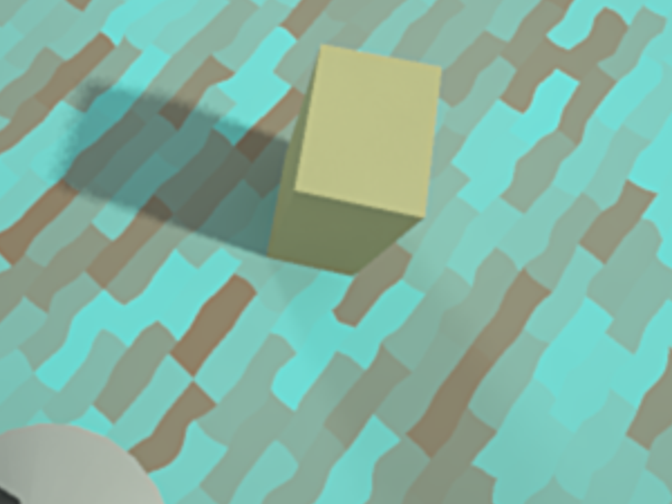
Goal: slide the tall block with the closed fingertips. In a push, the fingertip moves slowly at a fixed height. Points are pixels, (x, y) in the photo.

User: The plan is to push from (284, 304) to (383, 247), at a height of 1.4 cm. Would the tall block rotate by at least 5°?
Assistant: Yes.
